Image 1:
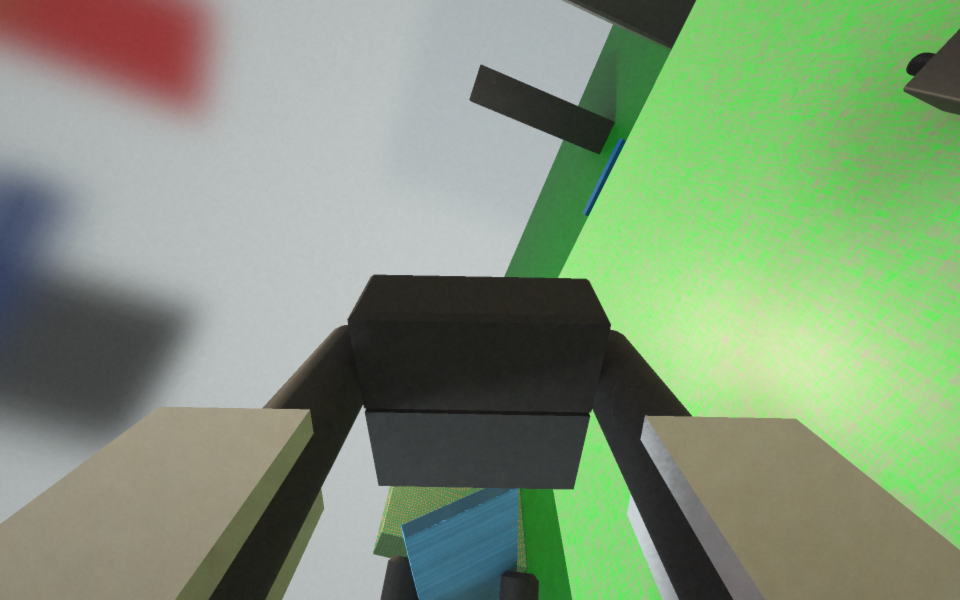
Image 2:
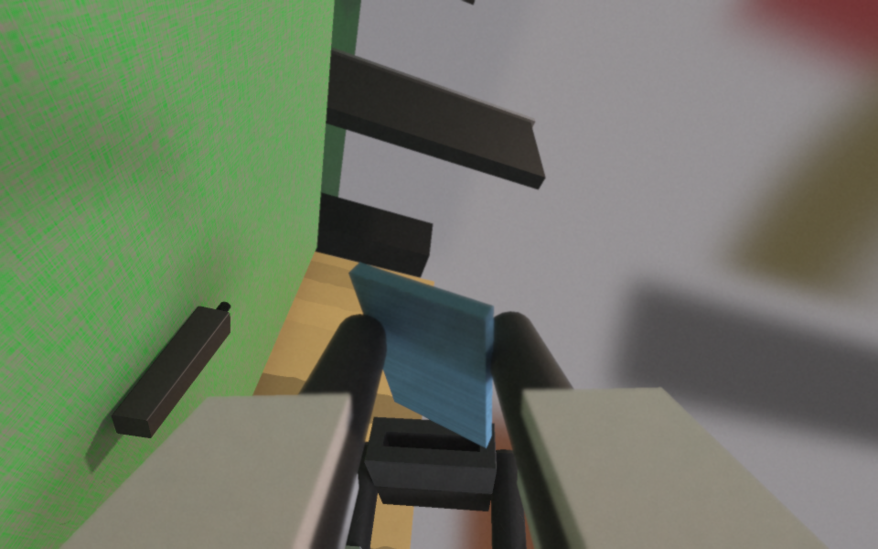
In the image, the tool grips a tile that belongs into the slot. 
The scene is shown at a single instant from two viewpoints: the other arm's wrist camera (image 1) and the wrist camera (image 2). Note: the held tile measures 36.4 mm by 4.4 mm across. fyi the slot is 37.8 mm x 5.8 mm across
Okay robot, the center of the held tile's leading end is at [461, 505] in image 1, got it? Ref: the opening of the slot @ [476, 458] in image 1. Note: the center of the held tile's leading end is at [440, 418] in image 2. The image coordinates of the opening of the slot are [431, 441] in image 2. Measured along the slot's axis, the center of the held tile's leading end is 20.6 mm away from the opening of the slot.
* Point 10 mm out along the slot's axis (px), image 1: [476, 481]
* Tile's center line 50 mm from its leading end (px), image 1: [470, 588]
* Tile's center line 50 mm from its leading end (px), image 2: [423, 327]
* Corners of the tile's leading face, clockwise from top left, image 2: [401, 392], [491, 436], [486, 448], [394, 401]
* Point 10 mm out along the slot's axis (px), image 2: [430, 429]
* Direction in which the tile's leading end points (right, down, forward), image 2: [0.09, 0.73, 0.67]
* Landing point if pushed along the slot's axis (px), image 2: [442, 443]
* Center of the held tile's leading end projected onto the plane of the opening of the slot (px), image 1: [461, 460]
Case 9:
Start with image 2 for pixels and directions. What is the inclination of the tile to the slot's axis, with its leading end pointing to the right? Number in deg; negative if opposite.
3
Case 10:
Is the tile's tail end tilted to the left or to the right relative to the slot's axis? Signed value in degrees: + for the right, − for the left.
-3
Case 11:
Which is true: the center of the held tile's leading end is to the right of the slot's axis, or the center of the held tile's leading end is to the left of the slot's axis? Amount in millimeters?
Right, 4.1 mm
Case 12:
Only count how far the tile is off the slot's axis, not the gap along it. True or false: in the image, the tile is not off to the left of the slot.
True
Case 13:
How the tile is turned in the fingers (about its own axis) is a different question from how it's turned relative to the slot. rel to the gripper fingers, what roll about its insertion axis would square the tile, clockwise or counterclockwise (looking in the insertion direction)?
counterclockwise
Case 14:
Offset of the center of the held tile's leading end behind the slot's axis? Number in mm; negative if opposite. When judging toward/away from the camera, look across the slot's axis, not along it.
-1.3
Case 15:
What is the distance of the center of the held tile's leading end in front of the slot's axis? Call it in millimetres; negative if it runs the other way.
1.3
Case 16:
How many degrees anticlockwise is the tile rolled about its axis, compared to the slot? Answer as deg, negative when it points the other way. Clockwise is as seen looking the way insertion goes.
-25
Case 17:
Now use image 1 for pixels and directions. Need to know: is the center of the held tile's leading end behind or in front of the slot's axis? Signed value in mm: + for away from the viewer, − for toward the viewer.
-0.5
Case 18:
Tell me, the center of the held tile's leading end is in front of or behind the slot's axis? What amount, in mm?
In front, 0.5 mm
